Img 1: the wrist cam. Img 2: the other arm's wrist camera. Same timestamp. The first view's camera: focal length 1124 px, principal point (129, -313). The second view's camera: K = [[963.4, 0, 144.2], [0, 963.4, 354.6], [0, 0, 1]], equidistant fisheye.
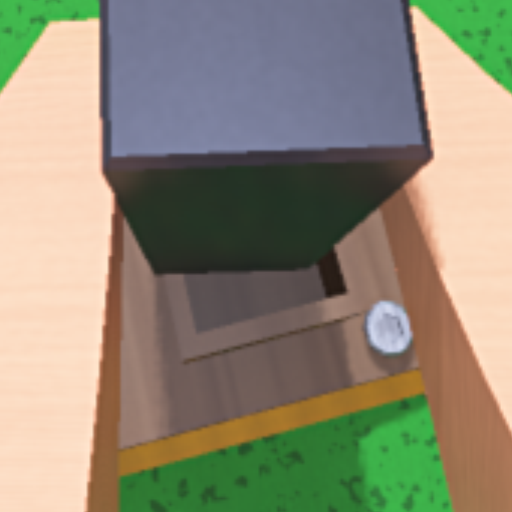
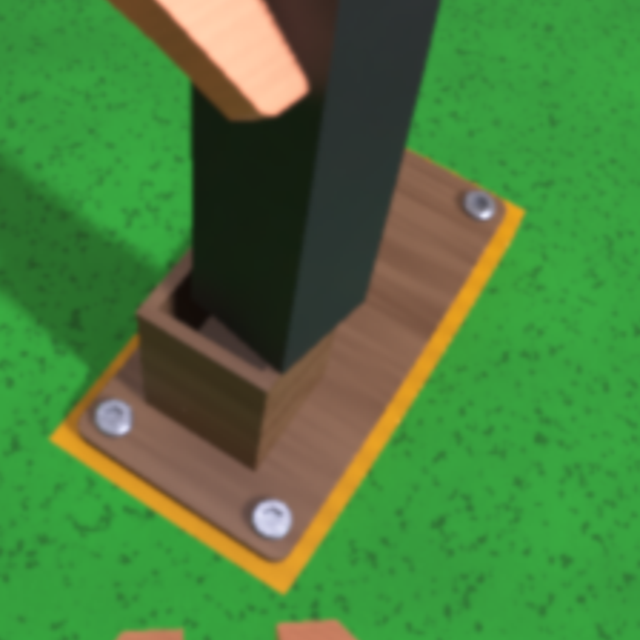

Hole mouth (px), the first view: (250, 228)
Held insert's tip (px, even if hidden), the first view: (225, 189)
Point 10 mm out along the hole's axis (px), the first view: (254, 218)
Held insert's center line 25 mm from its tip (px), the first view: (229, 157)
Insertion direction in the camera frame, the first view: [0.04, 0.52, 0.85]
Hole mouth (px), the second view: (244, 295)
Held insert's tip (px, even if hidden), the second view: (278, 301)
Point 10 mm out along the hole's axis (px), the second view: (247, 257)
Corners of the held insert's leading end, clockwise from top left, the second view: (197, 300), (276, 236), (358, 303), (281, 373)
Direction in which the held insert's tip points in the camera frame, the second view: [0.04, 0.49, 0.87]
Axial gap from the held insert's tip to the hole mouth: 0.3 mm
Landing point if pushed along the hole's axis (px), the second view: (278, 302)
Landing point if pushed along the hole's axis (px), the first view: (225, 190)
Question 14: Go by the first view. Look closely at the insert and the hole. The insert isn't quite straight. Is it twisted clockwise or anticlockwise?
clockwise
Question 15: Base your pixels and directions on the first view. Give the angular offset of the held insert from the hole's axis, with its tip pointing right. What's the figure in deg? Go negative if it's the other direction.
0.6
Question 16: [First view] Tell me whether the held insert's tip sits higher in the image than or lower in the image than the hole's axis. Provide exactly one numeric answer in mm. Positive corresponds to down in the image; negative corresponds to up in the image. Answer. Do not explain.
-4.4
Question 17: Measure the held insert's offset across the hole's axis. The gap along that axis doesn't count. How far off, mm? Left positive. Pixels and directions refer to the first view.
2.9 mm
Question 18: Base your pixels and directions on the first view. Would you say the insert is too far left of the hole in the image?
Yes
